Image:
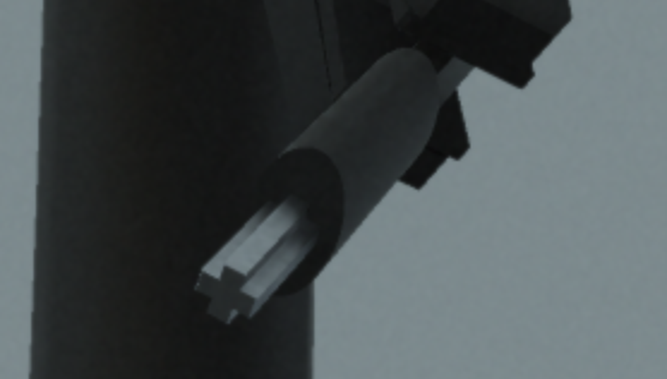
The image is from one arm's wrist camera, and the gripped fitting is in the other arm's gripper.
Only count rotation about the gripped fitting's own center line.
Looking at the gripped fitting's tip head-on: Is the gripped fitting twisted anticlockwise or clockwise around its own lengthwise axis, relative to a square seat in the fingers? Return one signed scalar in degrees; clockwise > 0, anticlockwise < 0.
-17
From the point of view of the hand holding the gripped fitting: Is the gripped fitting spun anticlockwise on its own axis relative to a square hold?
no
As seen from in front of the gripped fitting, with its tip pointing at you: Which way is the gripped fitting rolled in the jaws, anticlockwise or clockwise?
anticlockwise
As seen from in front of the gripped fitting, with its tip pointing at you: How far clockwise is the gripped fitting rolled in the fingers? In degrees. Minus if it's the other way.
-17
